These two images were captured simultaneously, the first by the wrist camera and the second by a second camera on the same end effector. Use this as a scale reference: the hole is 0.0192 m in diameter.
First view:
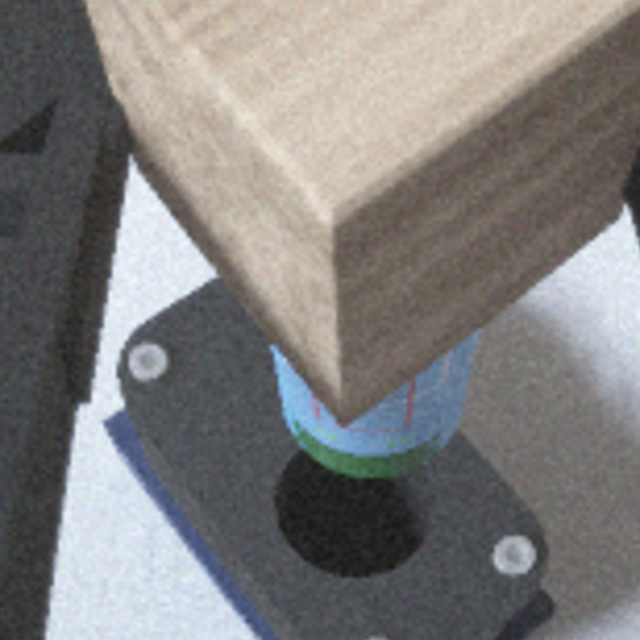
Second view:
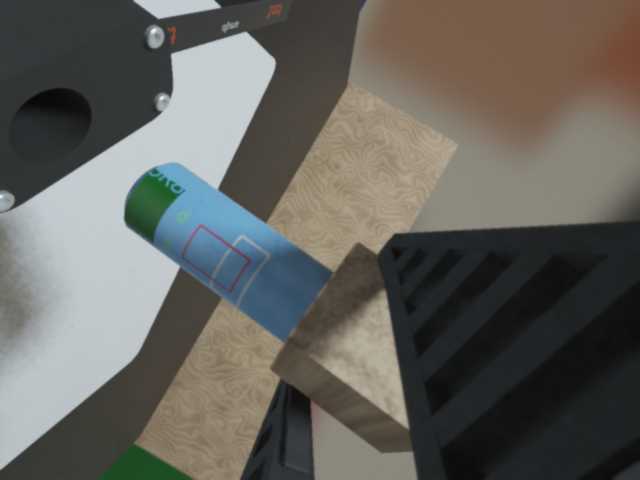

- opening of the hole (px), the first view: (355, 502)
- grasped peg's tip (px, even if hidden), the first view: (373, 399)
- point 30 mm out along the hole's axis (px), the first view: (365, 428)
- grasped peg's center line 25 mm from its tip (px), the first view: (374, 308)
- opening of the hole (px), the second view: (53, 127)
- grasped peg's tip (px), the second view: (150, 192)
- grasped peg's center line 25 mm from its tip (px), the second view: (236, 254)
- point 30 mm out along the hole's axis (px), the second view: (156, 207)
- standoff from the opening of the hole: 24 mm
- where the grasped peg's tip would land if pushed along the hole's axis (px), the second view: (72, 131)
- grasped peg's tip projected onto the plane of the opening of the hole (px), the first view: (363, 462)

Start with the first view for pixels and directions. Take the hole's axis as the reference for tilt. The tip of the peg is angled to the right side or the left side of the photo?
It is angled to the right side.

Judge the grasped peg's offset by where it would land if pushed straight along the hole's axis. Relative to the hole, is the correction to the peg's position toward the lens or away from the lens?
Toward the lens

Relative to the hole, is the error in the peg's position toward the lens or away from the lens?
Away from the lens

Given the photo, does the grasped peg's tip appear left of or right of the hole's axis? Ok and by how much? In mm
0 mm
